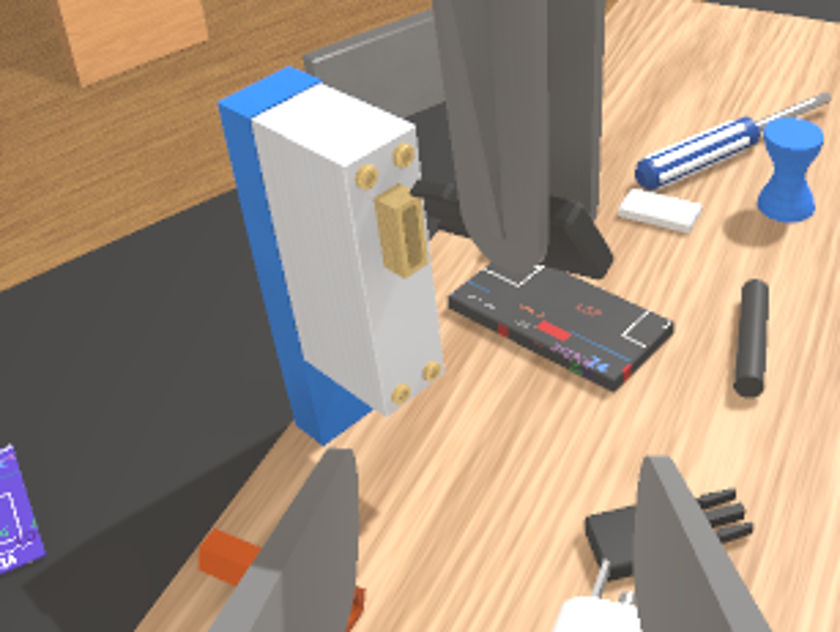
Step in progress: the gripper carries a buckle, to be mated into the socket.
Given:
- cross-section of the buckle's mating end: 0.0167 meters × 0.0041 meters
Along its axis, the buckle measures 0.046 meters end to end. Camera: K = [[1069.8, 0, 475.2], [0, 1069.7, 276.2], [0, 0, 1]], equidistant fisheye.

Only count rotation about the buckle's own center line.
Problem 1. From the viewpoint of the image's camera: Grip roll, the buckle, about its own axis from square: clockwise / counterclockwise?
counterclockwise
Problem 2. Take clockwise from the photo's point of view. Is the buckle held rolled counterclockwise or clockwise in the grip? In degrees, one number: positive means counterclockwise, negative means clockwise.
+25
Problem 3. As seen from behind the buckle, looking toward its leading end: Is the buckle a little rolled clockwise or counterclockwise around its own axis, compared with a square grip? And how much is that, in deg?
25° counterclockwise
